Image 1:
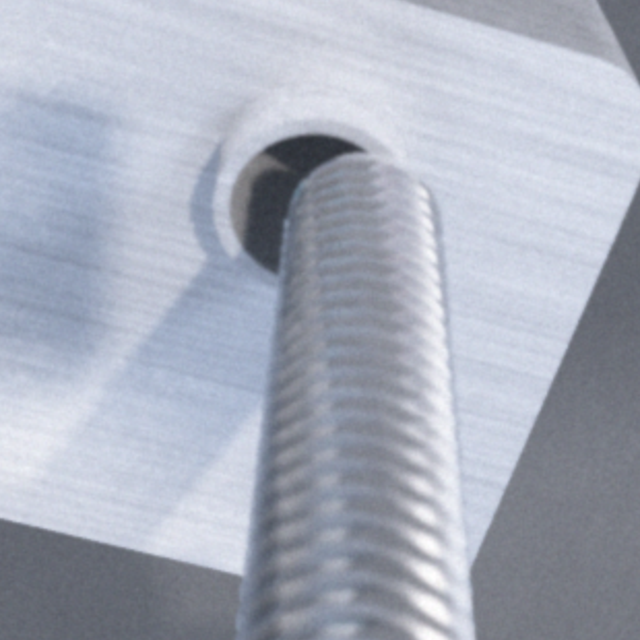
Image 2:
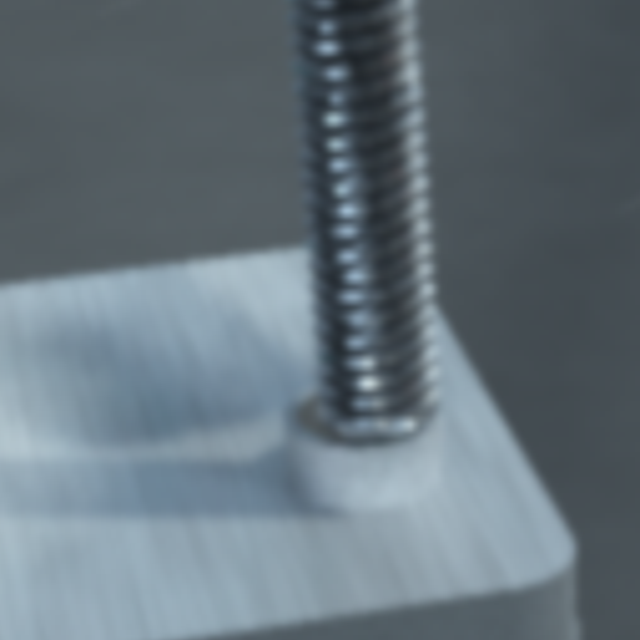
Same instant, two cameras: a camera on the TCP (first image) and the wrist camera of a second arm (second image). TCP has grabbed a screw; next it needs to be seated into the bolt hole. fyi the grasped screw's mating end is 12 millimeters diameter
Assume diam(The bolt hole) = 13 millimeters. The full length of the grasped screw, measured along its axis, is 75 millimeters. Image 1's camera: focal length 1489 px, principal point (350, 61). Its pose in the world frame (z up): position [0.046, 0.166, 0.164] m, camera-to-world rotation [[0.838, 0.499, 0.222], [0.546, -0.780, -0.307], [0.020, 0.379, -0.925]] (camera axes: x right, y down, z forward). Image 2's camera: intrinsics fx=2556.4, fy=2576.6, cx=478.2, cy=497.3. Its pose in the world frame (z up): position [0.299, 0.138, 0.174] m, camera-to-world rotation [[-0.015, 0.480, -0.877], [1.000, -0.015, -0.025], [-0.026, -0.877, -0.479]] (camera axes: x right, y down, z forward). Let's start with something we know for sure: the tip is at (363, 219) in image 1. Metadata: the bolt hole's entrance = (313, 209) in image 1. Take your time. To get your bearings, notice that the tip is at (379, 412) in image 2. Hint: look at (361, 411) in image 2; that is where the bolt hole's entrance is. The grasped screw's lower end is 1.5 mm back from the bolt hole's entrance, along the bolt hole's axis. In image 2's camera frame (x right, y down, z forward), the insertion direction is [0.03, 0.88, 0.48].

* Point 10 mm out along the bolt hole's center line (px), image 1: (312, 275)
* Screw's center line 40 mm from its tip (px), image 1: (356, 590)
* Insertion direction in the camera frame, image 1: [-0.02, -0.38, 0.93]
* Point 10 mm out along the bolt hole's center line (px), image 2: (356, 318)
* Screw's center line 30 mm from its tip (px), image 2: (359, 112)
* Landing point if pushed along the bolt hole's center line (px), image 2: (380, 427)
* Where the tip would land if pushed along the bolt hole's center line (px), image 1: (363, 210)

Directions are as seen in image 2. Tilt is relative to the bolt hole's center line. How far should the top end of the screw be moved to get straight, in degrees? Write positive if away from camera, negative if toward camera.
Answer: -2°

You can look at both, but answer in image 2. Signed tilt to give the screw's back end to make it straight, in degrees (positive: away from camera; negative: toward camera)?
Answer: -2°

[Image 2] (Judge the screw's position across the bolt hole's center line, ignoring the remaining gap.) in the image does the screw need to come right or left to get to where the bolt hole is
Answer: left

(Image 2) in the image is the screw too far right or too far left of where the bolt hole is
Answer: too far right

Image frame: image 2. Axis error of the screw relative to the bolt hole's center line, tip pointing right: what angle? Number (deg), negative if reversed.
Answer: 1

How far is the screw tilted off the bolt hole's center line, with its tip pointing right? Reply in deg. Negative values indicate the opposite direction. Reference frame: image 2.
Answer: 1

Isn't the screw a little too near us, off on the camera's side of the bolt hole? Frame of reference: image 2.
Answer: Yes

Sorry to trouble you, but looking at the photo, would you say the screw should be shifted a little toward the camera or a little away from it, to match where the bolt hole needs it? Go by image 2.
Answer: away
